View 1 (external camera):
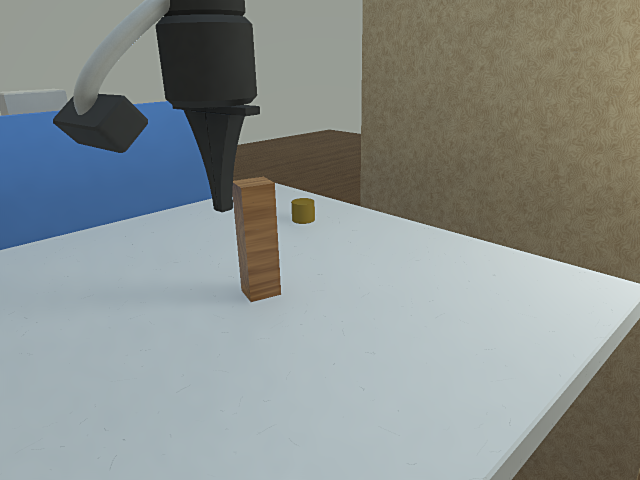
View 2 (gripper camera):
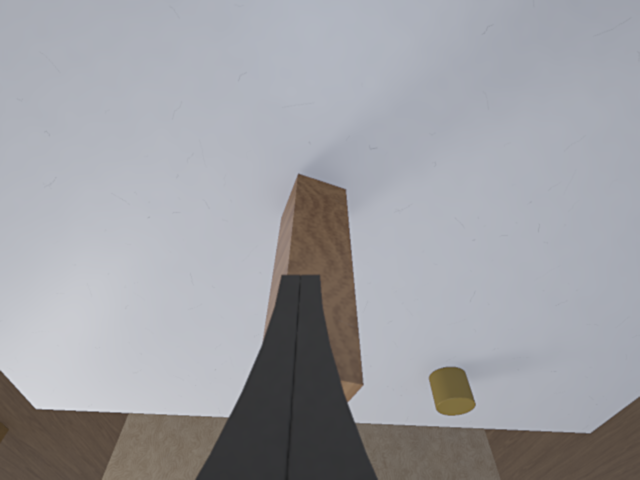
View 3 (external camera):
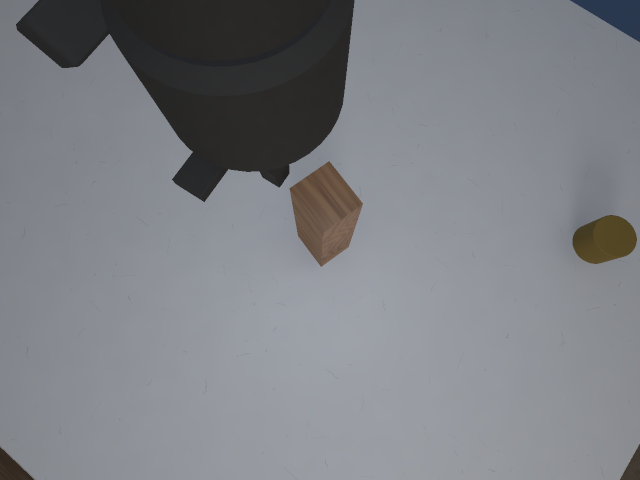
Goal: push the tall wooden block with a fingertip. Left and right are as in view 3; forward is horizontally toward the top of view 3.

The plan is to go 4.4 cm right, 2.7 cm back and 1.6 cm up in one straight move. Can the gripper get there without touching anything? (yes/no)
no
